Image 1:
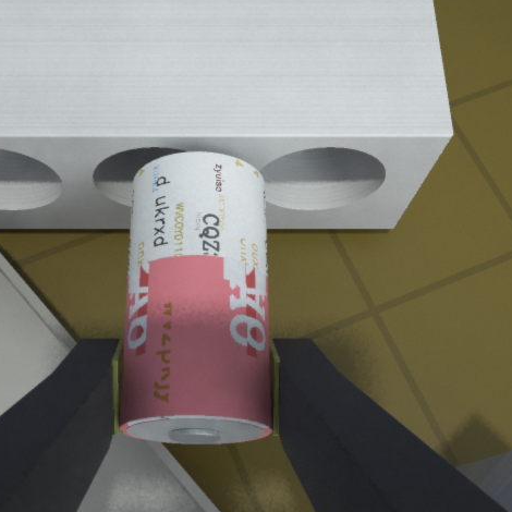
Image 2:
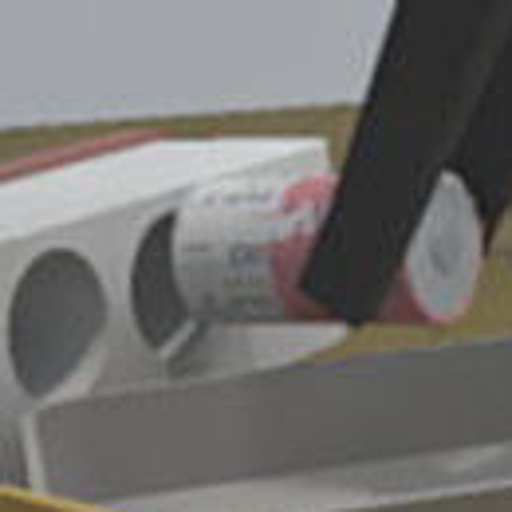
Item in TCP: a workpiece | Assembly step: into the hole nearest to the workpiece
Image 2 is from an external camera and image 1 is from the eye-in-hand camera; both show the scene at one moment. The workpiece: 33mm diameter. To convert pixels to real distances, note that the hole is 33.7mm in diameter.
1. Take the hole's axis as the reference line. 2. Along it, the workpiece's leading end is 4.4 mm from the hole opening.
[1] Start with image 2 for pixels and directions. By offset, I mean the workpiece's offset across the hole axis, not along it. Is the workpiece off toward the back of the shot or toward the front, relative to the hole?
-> Toward the back

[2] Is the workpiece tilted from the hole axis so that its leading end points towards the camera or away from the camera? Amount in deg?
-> 1° away

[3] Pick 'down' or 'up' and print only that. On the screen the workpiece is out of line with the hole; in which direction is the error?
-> up

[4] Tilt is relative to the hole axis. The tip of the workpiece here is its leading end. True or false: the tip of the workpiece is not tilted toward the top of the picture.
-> True

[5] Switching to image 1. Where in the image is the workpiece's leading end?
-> (198, 186)

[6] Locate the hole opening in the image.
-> (158, 181)

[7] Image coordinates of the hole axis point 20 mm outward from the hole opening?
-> (156, 252)

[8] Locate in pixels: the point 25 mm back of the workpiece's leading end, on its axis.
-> (197, 278)

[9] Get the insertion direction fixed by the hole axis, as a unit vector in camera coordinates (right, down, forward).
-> [0.00, -0.93, 0.36]

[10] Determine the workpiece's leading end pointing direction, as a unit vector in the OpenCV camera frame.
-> [0.01, -0.92, 0.39]

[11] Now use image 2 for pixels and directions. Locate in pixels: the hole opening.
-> (175, 284)

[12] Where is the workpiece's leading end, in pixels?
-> (215, 252)

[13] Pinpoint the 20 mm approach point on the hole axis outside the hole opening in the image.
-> (248, 286)

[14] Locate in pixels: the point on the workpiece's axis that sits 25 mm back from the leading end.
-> (305, 250)

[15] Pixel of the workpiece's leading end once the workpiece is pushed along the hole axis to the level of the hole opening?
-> (199, 252)

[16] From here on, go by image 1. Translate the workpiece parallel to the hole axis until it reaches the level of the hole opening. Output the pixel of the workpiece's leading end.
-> (198, 171)

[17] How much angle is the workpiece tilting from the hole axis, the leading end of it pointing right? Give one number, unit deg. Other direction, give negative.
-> 1

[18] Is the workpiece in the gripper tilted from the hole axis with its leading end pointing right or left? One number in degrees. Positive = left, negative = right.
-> -1
